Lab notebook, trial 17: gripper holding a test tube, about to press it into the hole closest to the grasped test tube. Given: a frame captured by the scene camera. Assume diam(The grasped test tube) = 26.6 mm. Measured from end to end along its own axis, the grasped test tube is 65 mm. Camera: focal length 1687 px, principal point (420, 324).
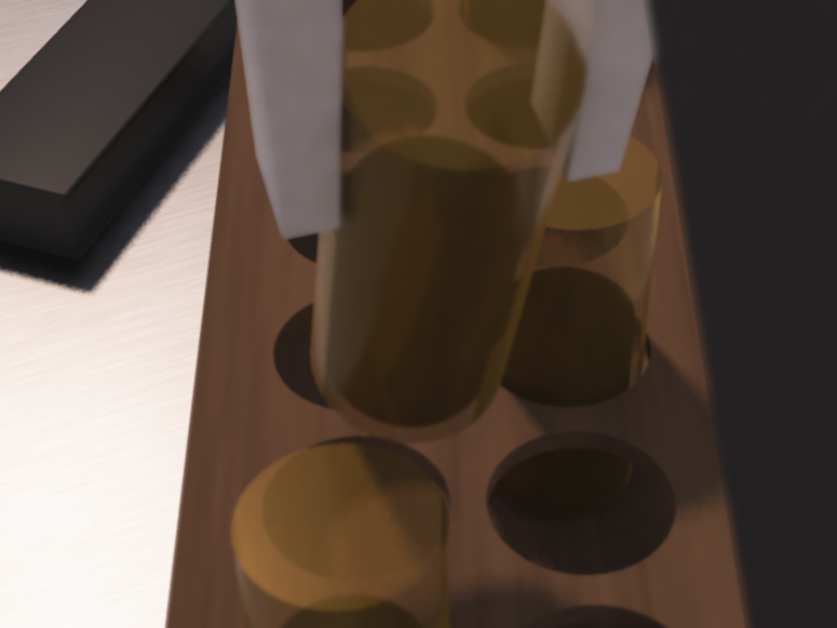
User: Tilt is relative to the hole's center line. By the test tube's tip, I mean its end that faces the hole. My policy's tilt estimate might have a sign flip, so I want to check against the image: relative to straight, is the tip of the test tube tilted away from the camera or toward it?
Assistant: The tip is tilted away from the camera.
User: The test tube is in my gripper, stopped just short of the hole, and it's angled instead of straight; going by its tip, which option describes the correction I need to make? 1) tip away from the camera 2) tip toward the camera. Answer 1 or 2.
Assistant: 2
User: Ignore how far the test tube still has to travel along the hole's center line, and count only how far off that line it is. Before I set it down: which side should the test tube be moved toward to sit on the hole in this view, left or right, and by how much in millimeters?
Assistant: Left, 8.3 millimeters
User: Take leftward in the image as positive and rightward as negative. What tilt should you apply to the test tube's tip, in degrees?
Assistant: -5.2°
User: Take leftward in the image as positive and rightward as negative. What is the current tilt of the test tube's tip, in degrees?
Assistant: 5.2°
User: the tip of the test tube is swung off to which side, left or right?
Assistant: left
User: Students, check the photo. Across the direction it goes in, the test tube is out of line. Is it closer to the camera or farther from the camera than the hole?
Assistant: Closer
